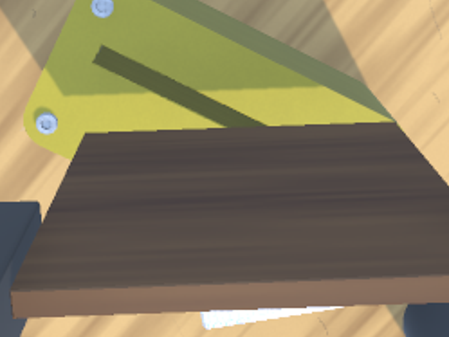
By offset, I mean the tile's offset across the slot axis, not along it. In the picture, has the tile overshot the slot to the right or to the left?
It has overshot to the right.

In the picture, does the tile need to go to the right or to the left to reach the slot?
It needs to go to the left.

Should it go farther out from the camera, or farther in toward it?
Farther in toward the camera, 1 mm.

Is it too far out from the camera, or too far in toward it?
Too far out from the camera, 1 mm.

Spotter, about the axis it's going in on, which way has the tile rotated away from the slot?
Counterclockwise

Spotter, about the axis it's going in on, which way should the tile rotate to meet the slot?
Clockwise
